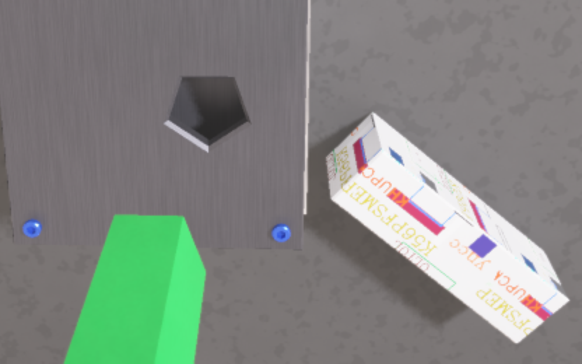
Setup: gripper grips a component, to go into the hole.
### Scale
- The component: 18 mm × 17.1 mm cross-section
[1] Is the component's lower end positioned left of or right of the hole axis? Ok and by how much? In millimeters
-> left, 4.8 mm
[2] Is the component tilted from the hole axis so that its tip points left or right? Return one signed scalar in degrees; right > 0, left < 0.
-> 0.0
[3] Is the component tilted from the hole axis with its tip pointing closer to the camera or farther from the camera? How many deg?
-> 0.0°
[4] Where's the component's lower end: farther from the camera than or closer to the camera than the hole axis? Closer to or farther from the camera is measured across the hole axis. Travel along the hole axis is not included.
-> closer
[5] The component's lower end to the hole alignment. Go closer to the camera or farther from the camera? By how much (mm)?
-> farther, 1.8 mm
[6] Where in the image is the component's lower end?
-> (150, 255)
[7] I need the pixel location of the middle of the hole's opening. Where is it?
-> (207, 110)
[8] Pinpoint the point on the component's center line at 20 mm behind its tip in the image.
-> (126, 354)
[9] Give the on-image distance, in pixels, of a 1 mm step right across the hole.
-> 4.2
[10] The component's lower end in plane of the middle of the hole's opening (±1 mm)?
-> no
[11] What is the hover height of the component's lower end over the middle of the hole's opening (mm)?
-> 54.0 mm
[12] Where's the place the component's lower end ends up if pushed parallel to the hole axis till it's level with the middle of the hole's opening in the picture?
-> (188, 99)
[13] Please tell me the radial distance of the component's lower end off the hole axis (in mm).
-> 5.1 mm
